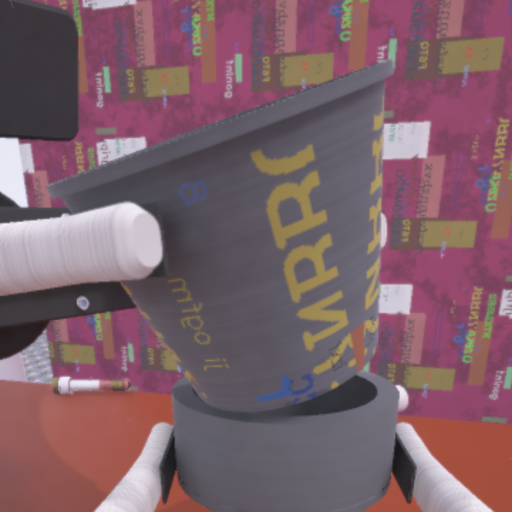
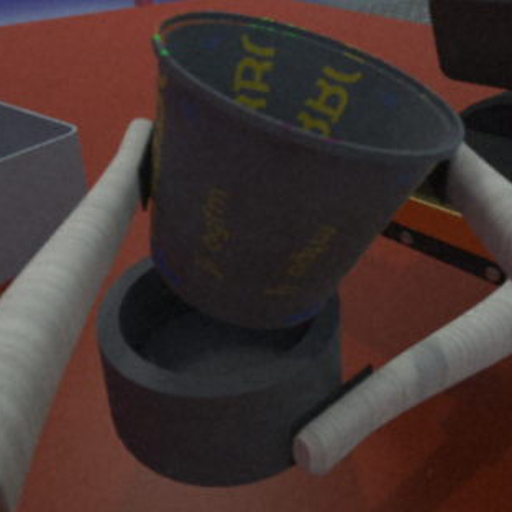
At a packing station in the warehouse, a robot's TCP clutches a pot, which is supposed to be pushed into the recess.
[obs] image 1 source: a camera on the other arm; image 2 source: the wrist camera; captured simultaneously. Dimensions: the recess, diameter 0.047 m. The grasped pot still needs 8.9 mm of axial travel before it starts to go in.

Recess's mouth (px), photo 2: (217, 300)
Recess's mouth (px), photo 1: (284, 385)
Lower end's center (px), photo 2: (239, 256)
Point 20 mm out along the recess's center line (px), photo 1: (286, 306)
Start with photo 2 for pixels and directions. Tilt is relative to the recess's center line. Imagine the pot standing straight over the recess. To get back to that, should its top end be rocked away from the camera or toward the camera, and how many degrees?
Away from the camera, 7 degrees.
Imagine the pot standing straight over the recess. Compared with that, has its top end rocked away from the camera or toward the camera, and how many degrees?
Toward the camera, 7 degrees.
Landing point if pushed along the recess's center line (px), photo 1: (283, 394)
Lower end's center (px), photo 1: (284, 358)
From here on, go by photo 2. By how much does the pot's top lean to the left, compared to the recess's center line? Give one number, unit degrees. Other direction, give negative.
-20
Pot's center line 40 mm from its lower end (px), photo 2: (293, 110)
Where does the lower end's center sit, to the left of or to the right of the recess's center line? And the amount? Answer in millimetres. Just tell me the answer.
Right, 6.1 mm
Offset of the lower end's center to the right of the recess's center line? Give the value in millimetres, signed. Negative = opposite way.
6.1
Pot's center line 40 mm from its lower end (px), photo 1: (229, 180)
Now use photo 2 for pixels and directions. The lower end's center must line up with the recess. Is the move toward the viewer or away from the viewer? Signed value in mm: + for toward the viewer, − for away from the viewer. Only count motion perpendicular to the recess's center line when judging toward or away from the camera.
3.8
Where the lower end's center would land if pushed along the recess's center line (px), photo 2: (242, 287)
